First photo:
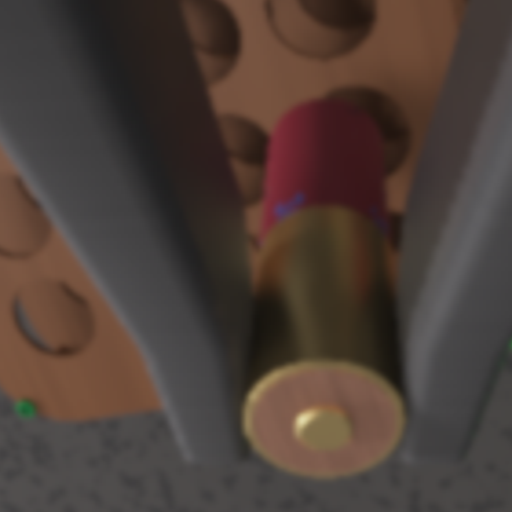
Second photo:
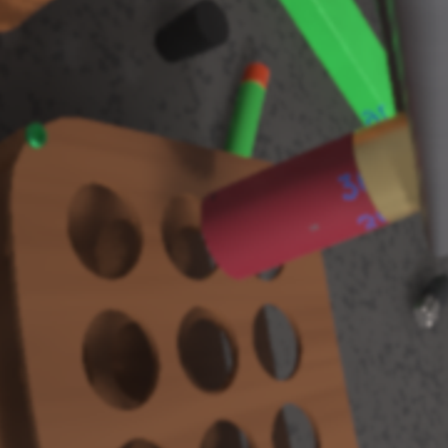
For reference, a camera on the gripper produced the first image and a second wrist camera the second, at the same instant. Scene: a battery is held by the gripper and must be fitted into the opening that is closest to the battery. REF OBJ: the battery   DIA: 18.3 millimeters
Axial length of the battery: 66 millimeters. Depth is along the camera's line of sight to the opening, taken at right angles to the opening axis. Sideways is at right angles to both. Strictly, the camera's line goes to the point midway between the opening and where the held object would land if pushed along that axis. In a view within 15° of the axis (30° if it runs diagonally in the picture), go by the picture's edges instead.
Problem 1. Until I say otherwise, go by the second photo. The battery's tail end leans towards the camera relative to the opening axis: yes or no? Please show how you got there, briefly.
If it were straight, the battery would be seen about 50° from end-on
It's seen about 63° from end-on
Its tail end leans 63 - 50 = 13° away from the camera, so its tip points towards the camera
=> No
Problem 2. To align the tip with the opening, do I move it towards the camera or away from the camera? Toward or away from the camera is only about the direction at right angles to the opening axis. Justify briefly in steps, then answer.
The second photo: tip at [225, 236], opening at [192, 236]
The first photo: tip at [326, 146], opening at [357, 136]
Let g be the gap along the axis, d the offset away from the second photo's camera, and s the offset downward in the second photo
s ≈ 1.9 mm
In the second photo it looks 6.2 mm out along the axis: 0.74 g + 0.67 d - 0.01 s = 6.2
In the first photo it looks -3.9 mm across the axis (right is positive): 0.8 d - 0.6 s = -3.9
Solving: g = 11.5 mm, d = -3.4 mm
=> Away
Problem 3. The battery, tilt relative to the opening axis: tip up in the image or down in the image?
Down
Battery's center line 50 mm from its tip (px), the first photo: [325, 340]
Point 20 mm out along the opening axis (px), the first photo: [337, 178]
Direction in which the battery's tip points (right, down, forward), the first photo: [0.00, -0.73, 0.68]
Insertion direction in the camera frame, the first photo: [0.18, -0.61, 0.77]
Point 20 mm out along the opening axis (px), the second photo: [264, 213]
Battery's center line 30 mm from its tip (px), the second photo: [359, 182]
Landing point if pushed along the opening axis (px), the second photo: [185, 248]
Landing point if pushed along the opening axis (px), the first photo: [338, 124]
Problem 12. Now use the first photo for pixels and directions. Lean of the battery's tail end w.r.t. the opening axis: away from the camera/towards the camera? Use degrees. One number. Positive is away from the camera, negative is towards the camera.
4
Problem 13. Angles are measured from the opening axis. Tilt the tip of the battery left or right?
Right
